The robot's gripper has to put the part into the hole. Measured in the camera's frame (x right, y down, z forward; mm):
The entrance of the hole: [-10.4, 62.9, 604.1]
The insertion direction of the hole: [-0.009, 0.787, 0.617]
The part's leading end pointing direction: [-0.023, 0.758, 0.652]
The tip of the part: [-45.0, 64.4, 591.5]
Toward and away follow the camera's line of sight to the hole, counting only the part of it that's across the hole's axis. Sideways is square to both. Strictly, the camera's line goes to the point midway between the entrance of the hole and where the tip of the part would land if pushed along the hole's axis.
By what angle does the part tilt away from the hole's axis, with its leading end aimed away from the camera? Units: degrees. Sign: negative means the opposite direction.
3
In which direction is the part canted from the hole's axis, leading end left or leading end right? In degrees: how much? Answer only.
left, 1 deg
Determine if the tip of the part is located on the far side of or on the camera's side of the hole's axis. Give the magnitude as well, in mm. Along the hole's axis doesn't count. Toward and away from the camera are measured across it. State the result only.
camera's side, 8.9 mm
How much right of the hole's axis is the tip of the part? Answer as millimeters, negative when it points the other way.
-35.2
